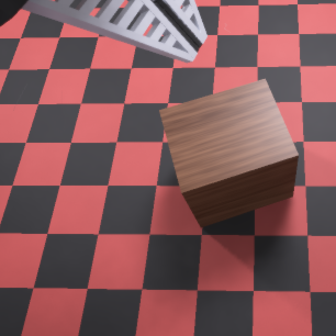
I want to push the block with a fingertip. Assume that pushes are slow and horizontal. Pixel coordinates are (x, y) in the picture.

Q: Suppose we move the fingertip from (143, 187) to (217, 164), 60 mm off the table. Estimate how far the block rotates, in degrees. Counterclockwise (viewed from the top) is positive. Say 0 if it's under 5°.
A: 14
